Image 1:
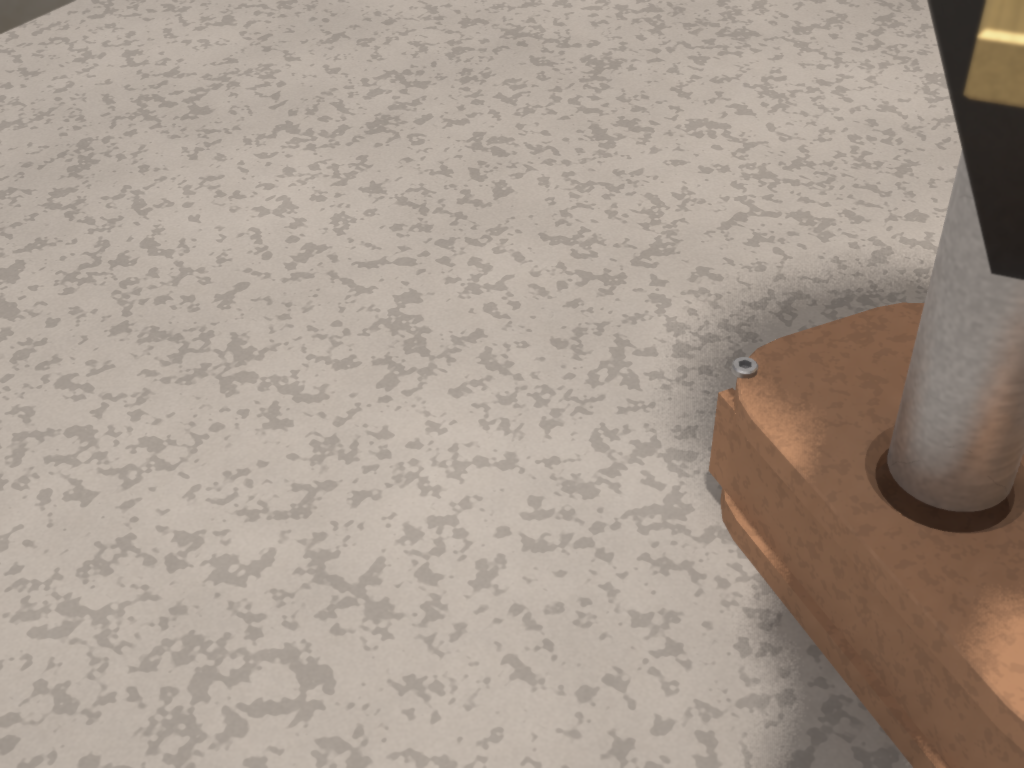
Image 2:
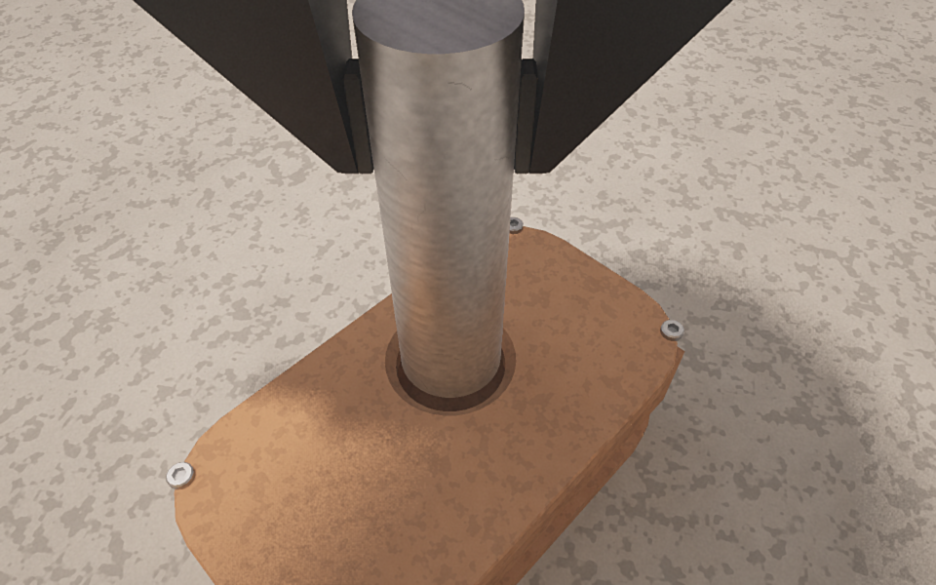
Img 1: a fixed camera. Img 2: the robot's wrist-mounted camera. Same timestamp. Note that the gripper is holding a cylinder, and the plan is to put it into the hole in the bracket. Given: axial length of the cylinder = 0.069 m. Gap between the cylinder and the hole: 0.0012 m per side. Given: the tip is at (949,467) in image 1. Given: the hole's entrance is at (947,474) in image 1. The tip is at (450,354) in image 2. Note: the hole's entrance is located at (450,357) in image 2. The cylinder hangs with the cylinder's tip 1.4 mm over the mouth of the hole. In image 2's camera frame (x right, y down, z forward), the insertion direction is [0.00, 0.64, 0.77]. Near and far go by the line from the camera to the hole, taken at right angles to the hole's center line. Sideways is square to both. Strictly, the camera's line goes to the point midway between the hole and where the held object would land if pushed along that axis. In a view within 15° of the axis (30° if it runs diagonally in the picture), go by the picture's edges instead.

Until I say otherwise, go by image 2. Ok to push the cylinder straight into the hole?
Yes. It's lined up and straight, so slide it straight in.
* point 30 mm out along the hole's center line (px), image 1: (989,326)
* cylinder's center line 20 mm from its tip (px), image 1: (977,371)
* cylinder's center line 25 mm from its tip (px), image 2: (447,268)
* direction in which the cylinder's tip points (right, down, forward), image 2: [0.00, 0.64, 0.77]
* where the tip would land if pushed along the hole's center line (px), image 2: (451,358)
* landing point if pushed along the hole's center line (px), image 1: (947,473)
